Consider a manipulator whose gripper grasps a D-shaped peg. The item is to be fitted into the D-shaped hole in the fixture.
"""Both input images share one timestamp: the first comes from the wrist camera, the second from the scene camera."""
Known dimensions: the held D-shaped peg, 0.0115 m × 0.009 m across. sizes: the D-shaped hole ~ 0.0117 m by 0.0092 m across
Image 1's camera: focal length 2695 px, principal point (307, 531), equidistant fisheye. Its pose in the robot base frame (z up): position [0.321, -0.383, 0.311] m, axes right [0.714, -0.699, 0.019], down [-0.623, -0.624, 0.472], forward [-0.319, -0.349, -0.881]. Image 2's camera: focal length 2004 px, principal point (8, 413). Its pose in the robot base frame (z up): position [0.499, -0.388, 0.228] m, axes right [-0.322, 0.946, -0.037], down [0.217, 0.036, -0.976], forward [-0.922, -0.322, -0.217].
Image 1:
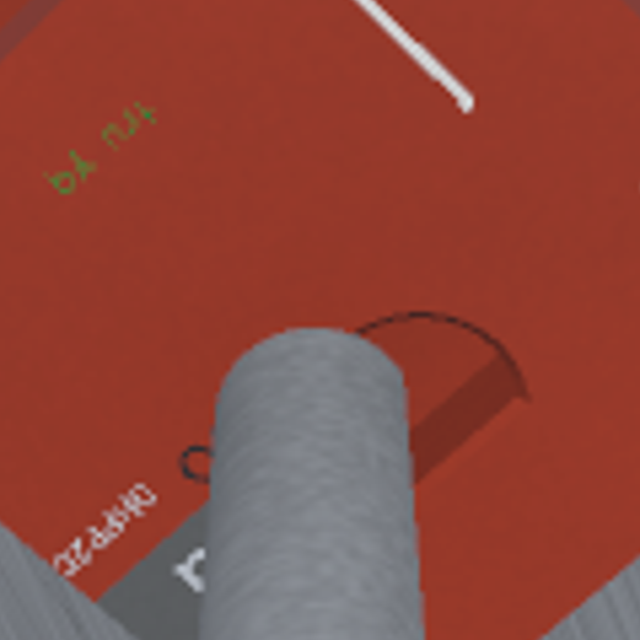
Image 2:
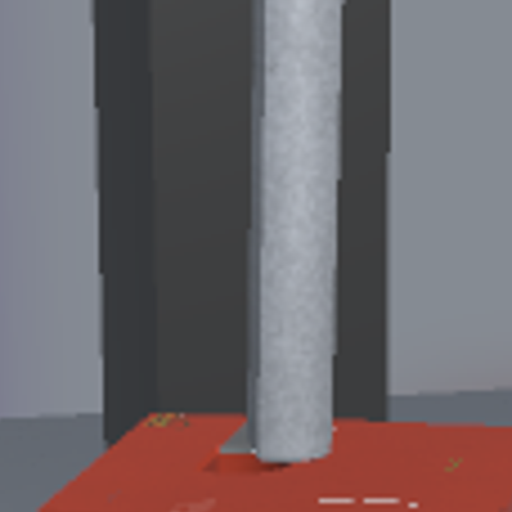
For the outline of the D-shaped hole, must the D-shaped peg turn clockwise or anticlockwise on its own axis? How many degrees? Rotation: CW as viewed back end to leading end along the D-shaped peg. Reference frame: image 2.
clockwise, 20°
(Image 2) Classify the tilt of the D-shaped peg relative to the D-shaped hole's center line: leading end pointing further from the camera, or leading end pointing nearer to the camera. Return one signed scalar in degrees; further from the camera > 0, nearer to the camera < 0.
0
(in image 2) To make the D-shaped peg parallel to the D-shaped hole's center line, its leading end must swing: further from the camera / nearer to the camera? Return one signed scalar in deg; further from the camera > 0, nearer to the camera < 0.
0
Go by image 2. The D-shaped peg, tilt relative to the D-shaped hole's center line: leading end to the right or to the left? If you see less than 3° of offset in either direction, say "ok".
ok
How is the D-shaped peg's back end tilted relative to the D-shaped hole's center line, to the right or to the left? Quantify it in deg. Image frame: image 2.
right, 1°
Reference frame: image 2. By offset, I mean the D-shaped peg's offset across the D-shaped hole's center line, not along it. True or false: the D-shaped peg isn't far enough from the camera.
False
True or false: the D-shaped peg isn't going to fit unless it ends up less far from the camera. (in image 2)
True
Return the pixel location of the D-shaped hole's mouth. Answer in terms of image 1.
(418, 416)
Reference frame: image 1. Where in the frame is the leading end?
(315, 419)
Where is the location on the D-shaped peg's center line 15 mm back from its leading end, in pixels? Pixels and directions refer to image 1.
(316, 539)
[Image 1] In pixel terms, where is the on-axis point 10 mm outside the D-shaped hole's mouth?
(428, 496)
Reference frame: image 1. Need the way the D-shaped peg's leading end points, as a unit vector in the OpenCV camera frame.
[0.00, -0.46, 0.89]
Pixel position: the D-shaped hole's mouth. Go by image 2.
(237, 459)
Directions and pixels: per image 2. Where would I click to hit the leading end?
(280, 450)
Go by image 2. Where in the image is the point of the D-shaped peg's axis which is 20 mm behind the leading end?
(284, 279)
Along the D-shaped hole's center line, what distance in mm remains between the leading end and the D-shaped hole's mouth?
0.3 mm
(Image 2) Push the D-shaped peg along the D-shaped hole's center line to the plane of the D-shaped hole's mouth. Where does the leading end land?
(280, 452)
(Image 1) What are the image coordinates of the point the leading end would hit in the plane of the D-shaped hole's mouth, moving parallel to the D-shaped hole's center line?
(315, 416)
